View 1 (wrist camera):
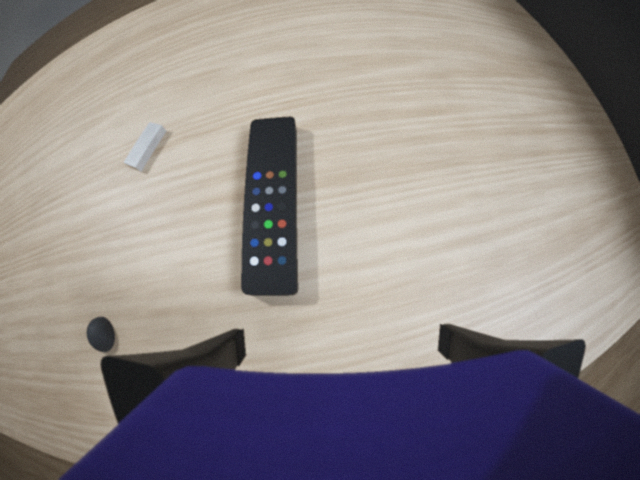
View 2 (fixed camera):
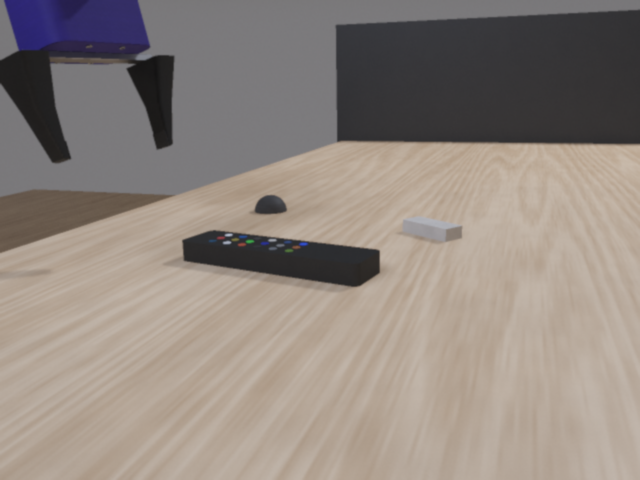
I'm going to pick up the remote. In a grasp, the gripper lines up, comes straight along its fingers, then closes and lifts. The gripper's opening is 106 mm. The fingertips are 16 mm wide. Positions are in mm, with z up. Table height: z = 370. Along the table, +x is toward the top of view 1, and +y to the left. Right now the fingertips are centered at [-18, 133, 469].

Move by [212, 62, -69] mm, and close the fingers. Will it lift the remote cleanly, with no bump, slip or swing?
No.
